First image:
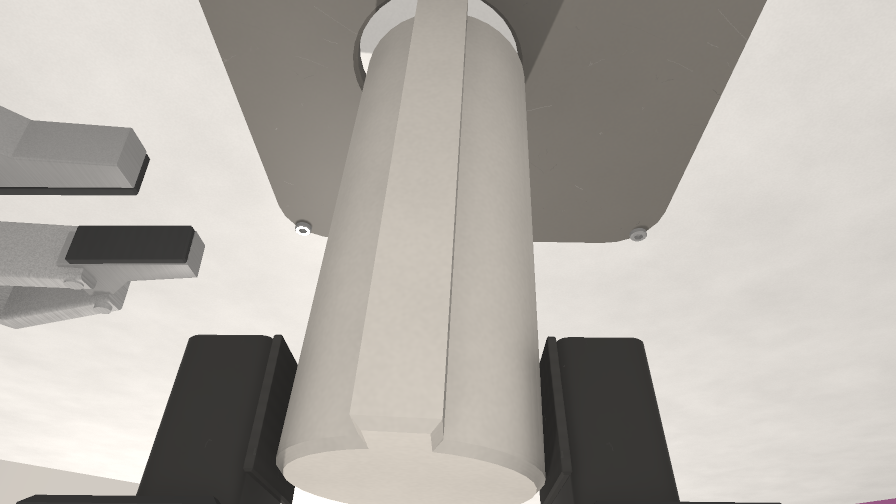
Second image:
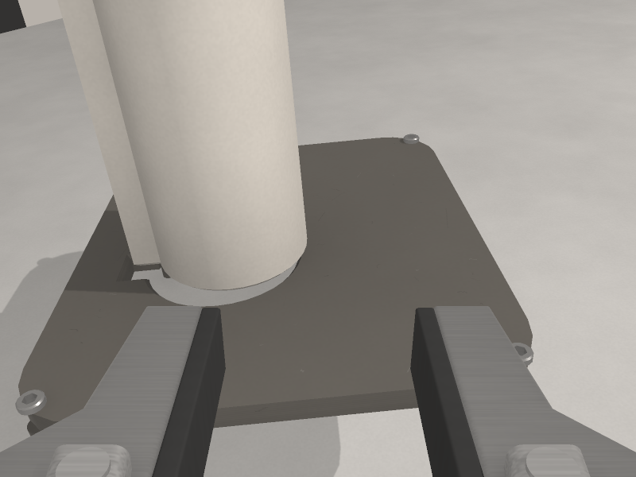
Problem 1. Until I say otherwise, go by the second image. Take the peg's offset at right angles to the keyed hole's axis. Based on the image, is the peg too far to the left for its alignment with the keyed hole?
No

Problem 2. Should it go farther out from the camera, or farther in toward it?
Farther in toward the camera, 1.4 mm.
